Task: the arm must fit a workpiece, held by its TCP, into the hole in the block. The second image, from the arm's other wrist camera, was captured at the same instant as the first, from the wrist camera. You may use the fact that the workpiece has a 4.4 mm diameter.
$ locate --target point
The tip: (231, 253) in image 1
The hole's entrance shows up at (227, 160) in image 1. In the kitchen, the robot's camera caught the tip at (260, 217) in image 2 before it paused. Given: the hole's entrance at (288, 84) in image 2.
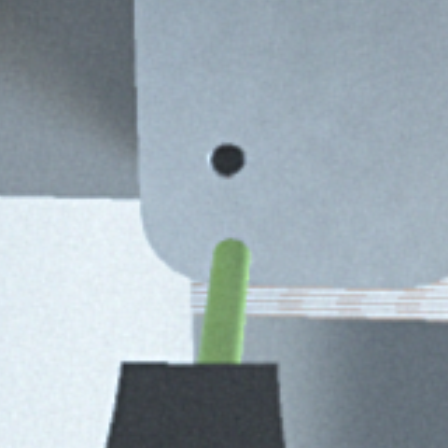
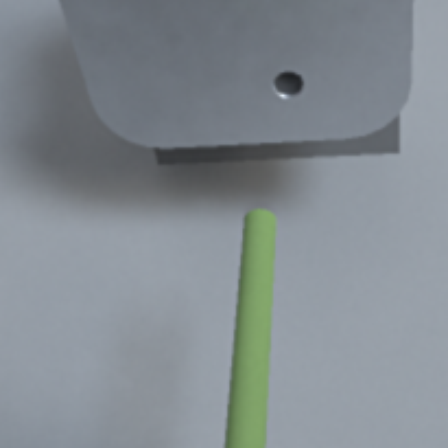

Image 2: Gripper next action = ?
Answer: Move the workpiece 2.9 mm right and 1.0 mm away from the camera. Then push it straight in.
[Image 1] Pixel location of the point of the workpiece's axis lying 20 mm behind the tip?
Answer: (220, 347)
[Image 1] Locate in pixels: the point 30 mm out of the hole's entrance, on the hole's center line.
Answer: (220, 269)
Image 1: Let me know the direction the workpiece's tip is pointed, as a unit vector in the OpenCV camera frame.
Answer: [0.03, -0.53, 0.84]
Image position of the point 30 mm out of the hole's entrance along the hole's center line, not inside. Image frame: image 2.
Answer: (282, 218)
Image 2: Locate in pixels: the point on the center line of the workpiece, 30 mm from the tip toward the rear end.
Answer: (246, 427)
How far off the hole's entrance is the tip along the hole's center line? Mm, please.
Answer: 31.0 mm
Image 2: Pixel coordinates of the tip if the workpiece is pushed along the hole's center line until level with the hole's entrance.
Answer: (270, 79)
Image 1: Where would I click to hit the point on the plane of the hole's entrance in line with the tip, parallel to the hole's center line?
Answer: (238, 142)
